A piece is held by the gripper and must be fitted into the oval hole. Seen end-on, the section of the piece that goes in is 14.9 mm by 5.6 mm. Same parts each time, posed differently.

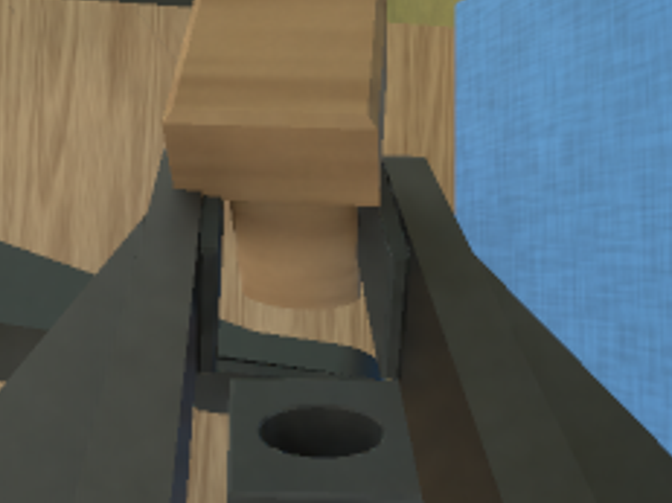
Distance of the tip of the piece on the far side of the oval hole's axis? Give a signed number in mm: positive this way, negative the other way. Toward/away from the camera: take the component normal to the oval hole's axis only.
2.6

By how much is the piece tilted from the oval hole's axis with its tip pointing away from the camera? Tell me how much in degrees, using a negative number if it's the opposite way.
-1.8

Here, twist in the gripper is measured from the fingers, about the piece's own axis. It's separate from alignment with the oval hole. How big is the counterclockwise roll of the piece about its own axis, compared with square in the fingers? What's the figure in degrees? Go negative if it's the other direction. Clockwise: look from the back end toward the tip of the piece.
-6.7

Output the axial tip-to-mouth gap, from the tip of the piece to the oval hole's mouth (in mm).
27.8

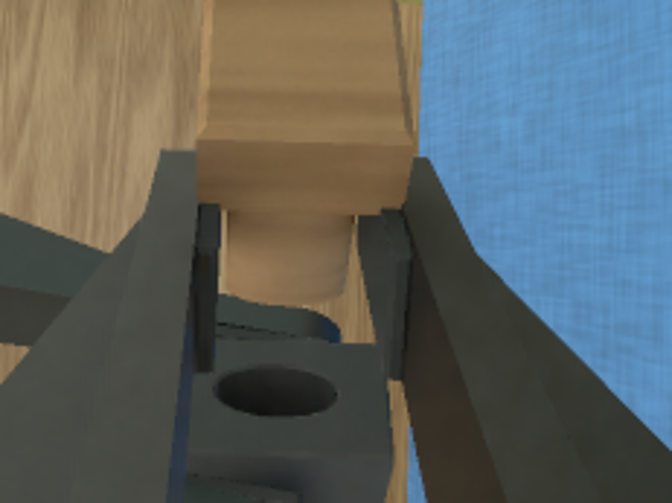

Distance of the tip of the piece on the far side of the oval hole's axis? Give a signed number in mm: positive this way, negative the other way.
0.0

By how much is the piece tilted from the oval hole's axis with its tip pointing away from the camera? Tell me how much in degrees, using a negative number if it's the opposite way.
0.0

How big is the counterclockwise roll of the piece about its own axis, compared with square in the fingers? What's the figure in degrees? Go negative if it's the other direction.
0.0

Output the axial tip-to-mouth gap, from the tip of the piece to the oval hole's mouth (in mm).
24.1

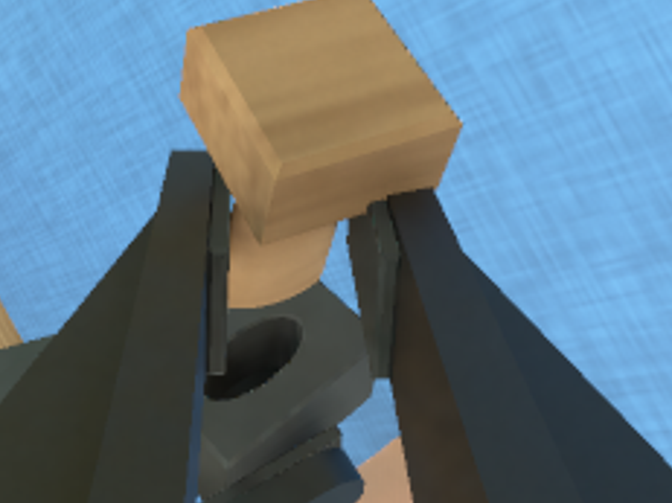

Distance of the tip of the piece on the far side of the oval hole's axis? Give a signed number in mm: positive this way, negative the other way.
1.6

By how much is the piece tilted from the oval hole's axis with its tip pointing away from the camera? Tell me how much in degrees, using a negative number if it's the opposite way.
1.3

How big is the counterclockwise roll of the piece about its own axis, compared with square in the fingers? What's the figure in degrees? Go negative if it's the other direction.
26.0

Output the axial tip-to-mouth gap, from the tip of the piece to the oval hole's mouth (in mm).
14.3
